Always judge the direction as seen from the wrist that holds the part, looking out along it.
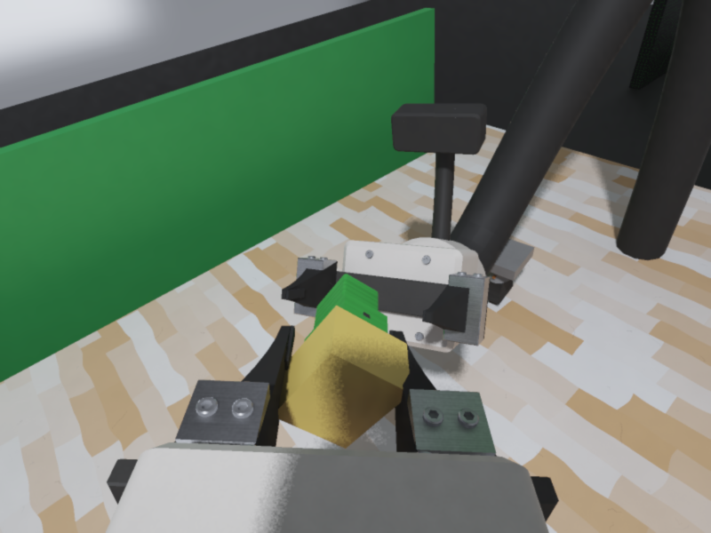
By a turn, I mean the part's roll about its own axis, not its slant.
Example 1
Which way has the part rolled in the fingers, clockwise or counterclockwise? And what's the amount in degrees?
Clockwise, 32 deg
